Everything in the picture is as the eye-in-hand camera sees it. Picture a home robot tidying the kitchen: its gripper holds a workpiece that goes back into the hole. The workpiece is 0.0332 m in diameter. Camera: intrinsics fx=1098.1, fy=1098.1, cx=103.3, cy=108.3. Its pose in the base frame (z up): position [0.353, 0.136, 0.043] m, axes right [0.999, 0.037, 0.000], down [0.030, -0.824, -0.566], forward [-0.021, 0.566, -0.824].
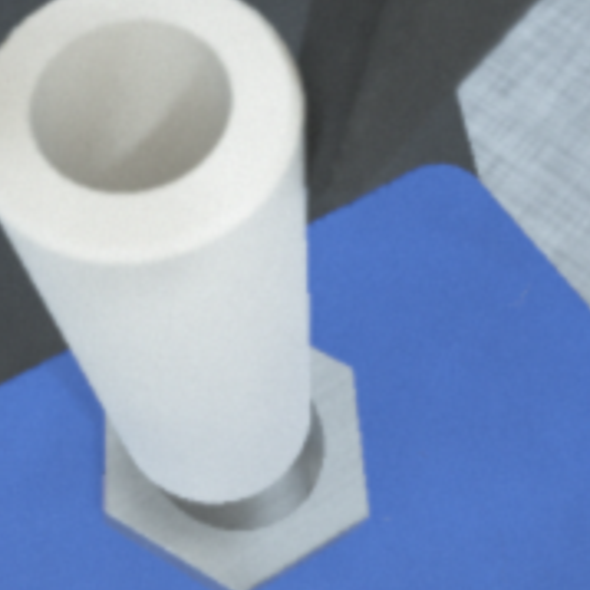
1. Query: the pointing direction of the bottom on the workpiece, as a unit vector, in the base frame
[0.17, 0.04, -0.99]
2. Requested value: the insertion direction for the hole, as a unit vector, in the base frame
[0.00, 0.00, -1.00]
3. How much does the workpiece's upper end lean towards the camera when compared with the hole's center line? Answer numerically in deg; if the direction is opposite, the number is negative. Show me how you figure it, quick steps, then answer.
Bottom at x=212, y=402
50 mm back along its center line: x=181, y=289
If it were straight, that would be at x=243, y=273
The difference has a component of 29.9 px closer to the camera
At about 6.75 px/mm, that's 29.9 / 6.75 = 4.4 mm
Its upper end leans asin(4.4 / 50) = 5° that way, so its bottom points farther from the camera
Answer: 5
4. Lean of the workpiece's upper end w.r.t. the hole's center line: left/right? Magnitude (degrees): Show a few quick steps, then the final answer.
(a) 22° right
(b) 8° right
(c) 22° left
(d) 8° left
Bottom at x=212, y=402
50 mm back along its center line: x=181, y=289
If it were straight, that would be at x=243, y=273
The difference has a component of 55.0 px left
At about 7.51 px/mm, that's 55.0 / 7.51 = 7.3 mm
Its upper end leans asin(7.3 / 50) = 8° that way, so its bottom points right
Answer: d
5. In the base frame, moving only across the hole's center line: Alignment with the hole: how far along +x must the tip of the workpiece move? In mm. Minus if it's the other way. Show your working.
Move right ≈ 5.0 mm, along [0.96, -0.28, 0.00]
Move farther from the camera ≈ 0.8 mm, along [0.28, 0.96, 0.00]
x: 5.0 × 0.96 + 0.8 × 0.28 = 5.0 mm
Answer: 5.0
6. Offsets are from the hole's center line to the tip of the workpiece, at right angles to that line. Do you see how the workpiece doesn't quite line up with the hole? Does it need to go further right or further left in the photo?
It needs to go further right.
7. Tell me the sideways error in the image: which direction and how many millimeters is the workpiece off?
Left, 5.0 mm
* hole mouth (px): x=233, y=436
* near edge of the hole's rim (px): x=209, y=526
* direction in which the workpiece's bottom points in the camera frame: [0.17, 0.53, 0.83]
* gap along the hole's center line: 15.8 mm
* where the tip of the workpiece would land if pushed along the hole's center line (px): x=205, y=432
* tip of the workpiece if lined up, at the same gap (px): x=242, y=406
